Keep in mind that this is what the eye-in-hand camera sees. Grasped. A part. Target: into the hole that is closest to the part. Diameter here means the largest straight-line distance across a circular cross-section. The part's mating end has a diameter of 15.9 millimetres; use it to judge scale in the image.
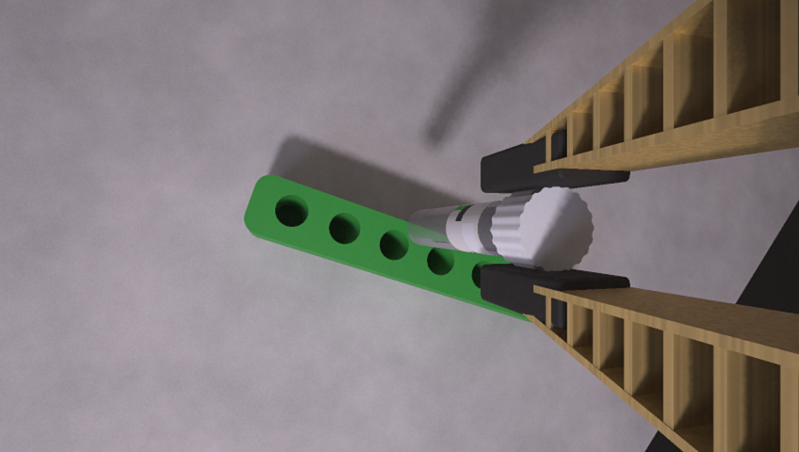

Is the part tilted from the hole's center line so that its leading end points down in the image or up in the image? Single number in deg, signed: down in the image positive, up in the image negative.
-4

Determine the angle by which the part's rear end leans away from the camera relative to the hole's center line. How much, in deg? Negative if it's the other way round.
-2

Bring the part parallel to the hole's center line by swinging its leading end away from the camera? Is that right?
No

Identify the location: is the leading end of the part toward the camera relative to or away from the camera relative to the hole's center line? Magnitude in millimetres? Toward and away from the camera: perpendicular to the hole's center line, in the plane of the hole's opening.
1.5 mm away

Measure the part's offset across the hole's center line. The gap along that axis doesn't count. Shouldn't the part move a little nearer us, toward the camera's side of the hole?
Yes

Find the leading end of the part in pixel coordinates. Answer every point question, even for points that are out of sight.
[423, 227]

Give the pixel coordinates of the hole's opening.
[394, 245]

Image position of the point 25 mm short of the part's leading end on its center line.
[443, 227]

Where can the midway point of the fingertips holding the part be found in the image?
[508, 228]

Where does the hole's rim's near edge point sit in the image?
[379, 247]

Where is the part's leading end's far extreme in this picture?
[438, 225]

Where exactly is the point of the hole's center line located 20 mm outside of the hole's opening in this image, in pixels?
[405, 243]

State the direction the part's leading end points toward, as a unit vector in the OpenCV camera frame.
[-0.26, 0.00, 0.96]

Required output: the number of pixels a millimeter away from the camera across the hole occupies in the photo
1.8

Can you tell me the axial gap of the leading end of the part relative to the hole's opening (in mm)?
44.7

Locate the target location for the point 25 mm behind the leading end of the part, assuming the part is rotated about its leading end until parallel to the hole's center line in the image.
[445, 223]

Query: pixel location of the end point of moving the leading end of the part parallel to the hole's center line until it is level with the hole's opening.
[395, 233]
